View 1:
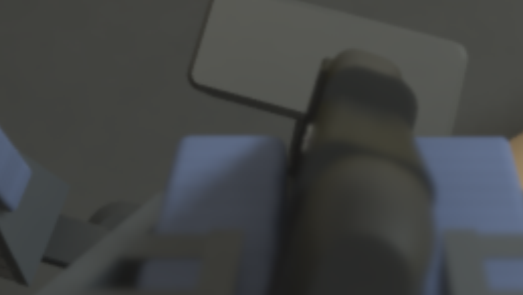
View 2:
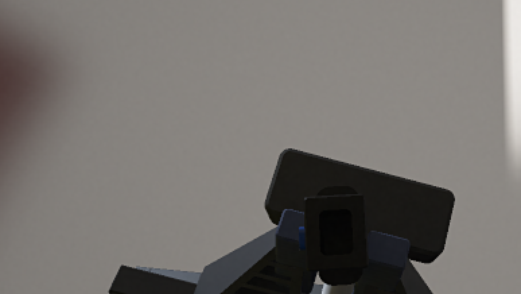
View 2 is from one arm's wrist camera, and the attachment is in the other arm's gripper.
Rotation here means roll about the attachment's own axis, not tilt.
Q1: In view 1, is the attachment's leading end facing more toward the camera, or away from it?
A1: away

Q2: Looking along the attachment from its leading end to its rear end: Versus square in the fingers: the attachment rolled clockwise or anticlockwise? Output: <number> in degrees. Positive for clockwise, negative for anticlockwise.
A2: -18
